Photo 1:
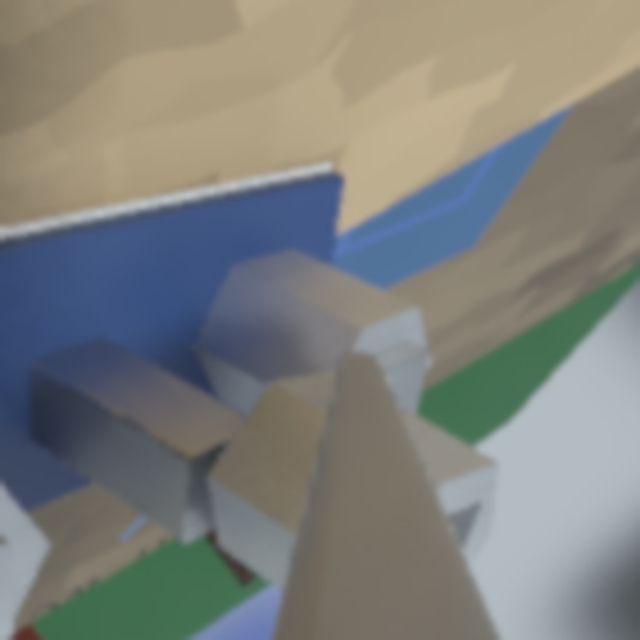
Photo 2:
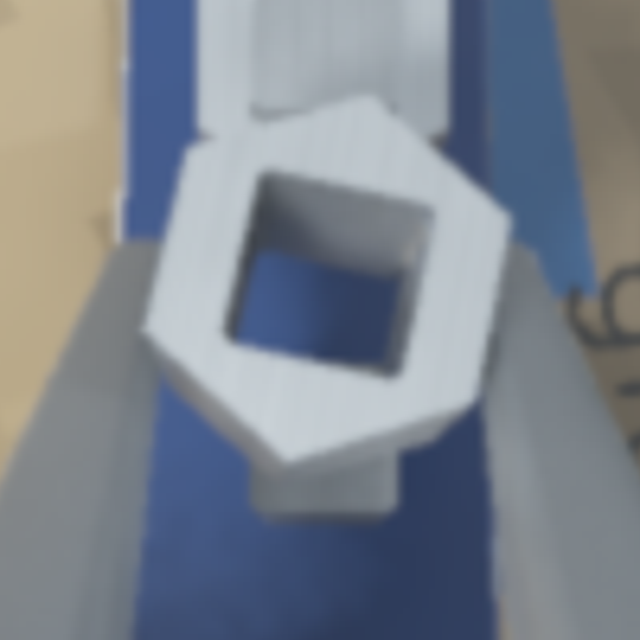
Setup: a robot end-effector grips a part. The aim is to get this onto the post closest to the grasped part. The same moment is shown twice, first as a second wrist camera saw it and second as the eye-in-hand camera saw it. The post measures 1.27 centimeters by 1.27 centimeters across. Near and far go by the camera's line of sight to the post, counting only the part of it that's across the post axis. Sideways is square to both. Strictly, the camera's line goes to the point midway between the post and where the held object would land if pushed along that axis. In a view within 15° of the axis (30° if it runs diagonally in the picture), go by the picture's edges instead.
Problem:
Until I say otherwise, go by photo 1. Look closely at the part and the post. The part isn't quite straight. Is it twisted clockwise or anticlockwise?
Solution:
clockwise
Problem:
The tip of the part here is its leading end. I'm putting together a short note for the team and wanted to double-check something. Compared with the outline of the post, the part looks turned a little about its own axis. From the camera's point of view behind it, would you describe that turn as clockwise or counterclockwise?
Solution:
Clockwise
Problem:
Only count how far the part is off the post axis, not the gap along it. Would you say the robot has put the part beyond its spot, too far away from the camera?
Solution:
Yes
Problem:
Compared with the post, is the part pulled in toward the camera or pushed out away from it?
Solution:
Pushed out
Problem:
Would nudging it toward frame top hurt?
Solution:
Yes
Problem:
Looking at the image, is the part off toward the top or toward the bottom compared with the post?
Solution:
It's off toward the top of the image.
